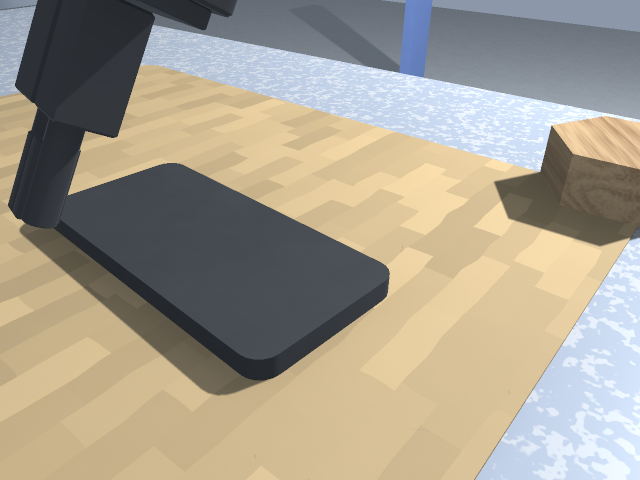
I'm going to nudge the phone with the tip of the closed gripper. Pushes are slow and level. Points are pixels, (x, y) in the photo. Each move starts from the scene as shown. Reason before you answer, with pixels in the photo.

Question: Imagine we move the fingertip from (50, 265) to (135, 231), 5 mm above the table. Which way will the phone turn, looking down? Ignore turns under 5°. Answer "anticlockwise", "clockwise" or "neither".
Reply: Center of mass: (204, 243)
Looking along the push, its line passes 31 mm left of the center of mass.
Pushing on the left turns it clockwise.
Answer: clockwise

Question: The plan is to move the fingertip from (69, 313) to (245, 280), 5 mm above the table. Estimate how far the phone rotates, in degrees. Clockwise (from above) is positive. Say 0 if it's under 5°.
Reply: Center of mass: (204, 243)
Looking along the push, its line passes 33 mm right of the center of mass.
Pushing on the right turns it counterclockwise.
Answer: -28
